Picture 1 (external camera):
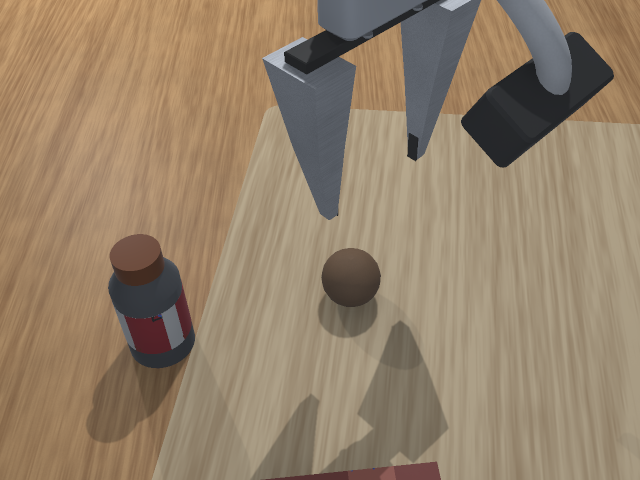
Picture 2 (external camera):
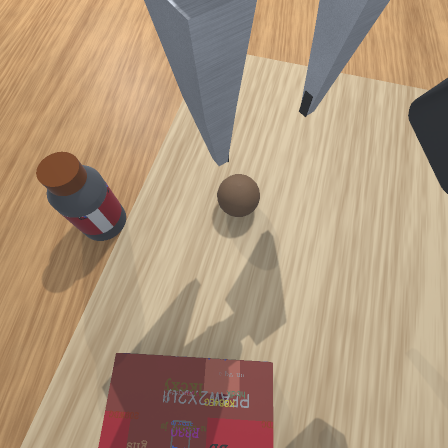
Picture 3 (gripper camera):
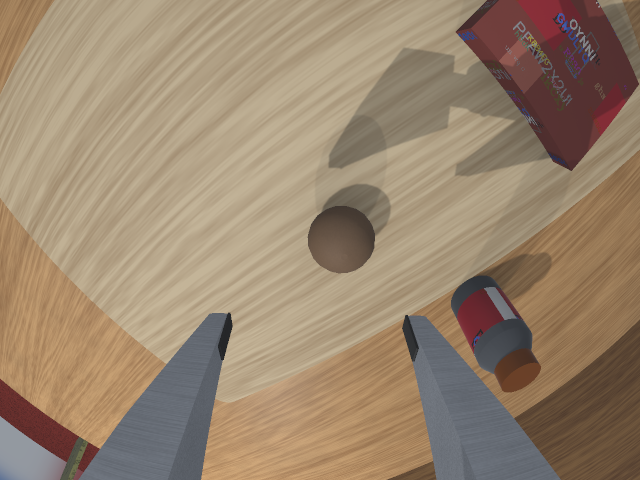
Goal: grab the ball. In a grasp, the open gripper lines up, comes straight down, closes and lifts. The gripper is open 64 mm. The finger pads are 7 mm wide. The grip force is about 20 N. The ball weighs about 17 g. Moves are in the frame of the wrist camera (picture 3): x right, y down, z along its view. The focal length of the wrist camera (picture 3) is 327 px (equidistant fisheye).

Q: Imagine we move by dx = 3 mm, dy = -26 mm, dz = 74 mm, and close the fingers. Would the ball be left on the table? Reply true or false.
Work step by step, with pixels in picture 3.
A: Open fingertips: (268, 244) and (377, 247)
Their height above the table: 15 mm
Way in: clear.
The fingers overlap it by 22 mm from their tips.
Width at the pads: 36 mm
Once gripped, the pads press on it about 20° from head-on.
Weight: about 17 g
Center of mass: (341, 239), 7 mm horizontally from the middle of where it's gripped
The pads can hold that.
Answer: false
